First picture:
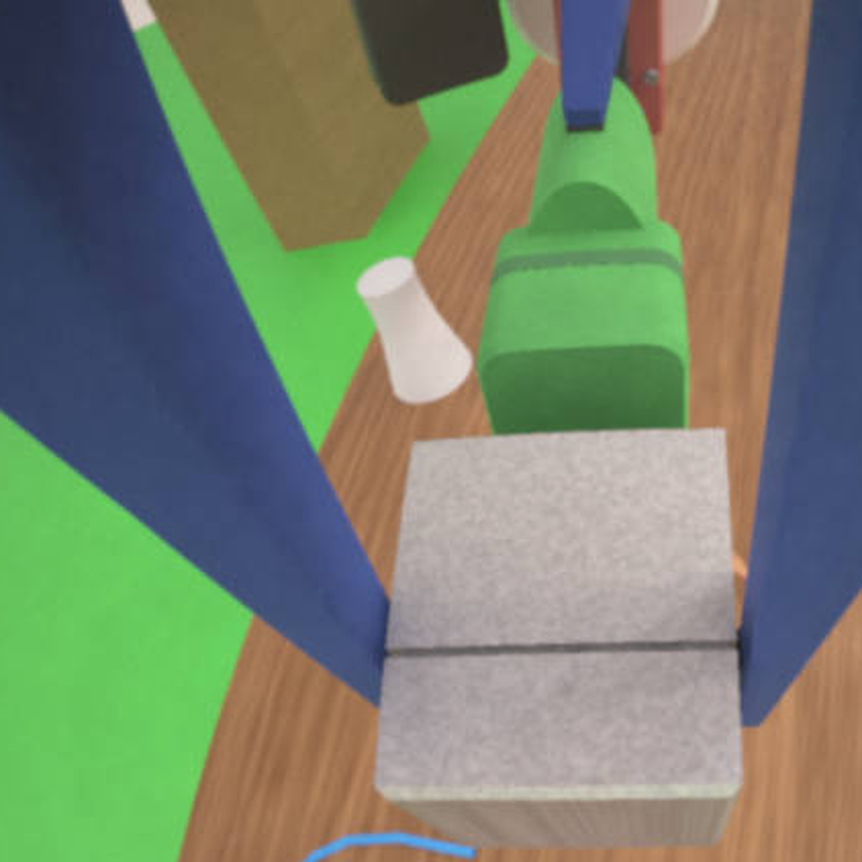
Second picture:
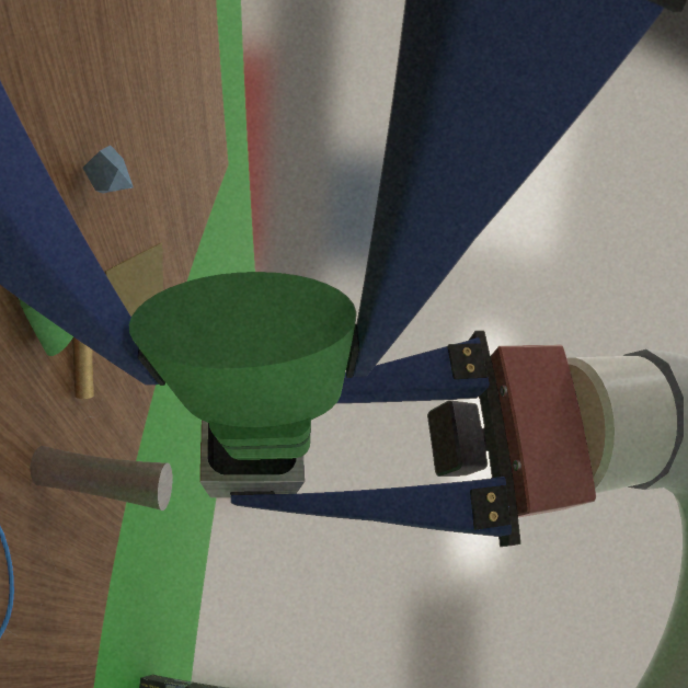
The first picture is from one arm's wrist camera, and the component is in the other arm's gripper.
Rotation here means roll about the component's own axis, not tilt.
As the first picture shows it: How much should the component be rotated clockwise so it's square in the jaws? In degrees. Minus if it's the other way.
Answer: 0
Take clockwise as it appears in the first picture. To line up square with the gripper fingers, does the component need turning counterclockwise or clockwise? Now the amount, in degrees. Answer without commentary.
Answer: 0°
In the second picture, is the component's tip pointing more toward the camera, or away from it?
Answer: Away
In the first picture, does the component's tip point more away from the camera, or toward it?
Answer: Toward
